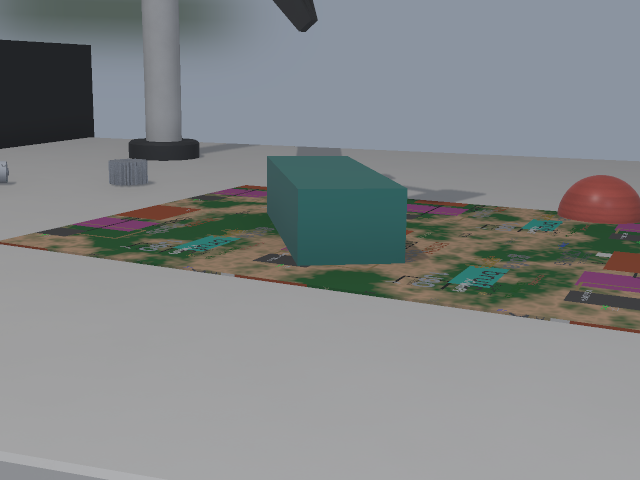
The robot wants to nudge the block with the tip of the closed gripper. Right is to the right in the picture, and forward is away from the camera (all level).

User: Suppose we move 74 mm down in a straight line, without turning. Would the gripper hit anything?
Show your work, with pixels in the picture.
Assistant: Path of the gripper's tip: [308, 25] to [307, 122]
Height above the table: 145 mm to 71 mm
Nothing is in the way.
Answer: No.
